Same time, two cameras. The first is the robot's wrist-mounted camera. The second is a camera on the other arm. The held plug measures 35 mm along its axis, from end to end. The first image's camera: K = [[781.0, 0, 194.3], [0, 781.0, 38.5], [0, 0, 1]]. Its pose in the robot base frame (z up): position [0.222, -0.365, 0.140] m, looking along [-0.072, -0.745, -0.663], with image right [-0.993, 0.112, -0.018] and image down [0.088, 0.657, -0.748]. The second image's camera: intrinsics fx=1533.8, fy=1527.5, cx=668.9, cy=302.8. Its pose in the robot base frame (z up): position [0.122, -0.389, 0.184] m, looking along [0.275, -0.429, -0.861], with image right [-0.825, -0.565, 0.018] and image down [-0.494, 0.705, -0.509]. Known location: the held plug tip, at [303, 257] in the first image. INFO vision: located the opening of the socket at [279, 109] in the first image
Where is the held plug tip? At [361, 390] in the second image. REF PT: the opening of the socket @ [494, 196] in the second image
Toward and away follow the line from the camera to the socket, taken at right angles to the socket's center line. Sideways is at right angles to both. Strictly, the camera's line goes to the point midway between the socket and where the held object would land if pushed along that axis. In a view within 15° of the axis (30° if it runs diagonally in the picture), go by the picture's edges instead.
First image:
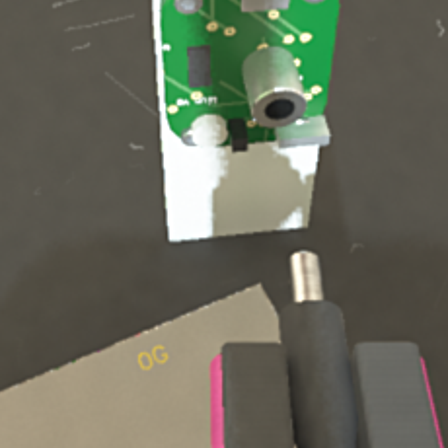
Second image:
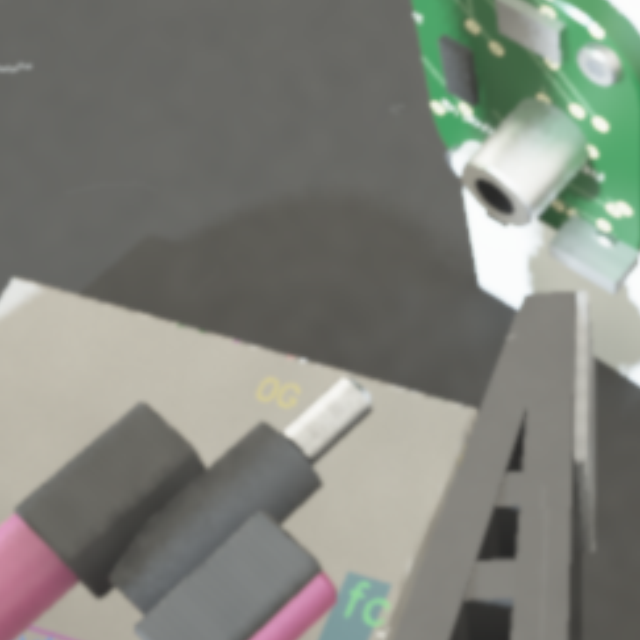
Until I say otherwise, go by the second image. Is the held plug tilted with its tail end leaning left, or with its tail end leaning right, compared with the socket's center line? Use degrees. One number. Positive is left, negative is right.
6
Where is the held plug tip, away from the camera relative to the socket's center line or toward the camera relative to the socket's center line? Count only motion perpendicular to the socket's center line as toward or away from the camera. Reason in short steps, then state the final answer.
The second image: tip at [361, 390], socket at [494, 196]
The first image: tip at [303, 257], socket at [279, 109]
Let g be the gap along the axis, d the offset away from the second image's camera, and s the offset to the right in the second image
s ≈ 3.7 mm
In the second image it looks 27.7 mm out along the axis: 0.91 g + 0.41 d = 27.7
In the first image it looks -2.7 mm across the axis (right is positive): -0.62 d + 0.78 s = -2.7
Solving: g = 26.4 mm, d = 9.0 mm
Answer: Away
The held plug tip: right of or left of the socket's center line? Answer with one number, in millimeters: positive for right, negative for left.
3.7
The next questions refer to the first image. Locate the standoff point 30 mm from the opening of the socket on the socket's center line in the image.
[315, 243]
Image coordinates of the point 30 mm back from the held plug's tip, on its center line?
[324, 437]
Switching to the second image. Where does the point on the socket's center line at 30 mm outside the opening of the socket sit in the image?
[330, 376]
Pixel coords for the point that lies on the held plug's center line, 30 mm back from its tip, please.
[162, 570]
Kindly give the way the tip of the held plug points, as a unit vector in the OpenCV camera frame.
[0.65, -0.65, 0.39]
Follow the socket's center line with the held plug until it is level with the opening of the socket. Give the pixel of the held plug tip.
[497, 238]
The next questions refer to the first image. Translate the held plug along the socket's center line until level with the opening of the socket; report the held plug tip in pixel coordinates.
[274, 142]
